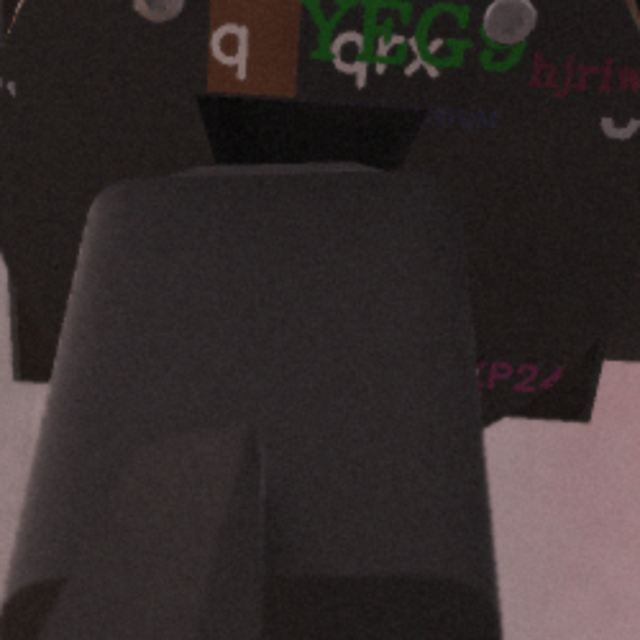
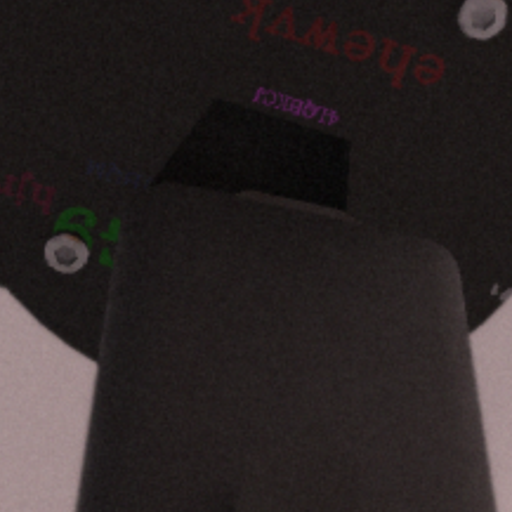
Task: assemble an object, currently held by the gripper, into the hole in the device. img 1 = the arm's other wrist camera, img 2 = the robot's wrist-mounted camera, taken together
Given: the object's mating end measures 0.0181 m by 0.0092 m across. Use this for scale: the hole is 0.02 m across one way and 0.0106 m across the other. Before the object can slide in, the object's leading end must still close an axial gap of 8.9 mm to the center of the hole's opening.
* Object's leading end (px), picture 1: (276, 199)
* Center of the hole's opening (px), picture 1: (306, 159)
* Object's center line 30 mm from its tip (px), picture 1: (263, 405)
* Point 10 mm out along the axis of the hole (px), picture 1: (302, 216)
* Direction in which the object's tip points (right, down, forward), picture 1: [0.06, -0.67, 0.74]
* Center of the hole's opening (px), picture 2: (264, 170)
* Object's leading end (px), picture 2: (286, 231)
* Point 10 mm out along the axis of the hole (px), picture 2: (266, 222)
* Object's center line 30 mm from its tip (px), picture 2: (287, 424)
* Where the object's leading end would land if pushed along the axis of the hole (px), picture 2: (284, 184)
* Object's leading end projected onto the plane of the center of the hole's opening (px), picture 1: (281, 149)

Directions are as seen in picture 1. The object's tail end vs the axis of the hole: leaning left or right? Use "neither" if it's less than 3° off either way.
neither

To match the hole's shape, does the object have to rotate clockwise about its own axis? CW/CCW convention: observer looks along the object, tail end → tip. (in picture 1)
Yes

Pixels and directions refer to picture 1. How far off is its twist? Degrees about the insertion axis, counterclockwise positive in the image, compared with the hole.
+5.4

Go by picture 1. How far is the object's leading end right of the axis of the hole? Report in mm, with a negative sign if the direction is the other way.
-2.2

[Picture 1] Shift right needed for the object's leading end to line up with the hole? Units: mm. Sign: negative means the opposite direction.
2.2

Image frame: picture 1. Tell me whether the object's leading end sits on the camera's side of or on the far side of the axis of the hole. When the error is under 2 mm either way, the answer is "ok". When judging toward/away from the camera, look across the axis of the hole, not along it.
ok

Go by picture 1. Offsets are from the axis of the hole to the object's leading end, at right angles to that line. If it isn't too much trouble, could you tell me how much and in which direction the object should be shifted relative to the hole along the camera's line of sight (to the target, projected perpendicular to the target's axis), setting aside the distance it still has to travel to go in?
0.7 mm away from the camera
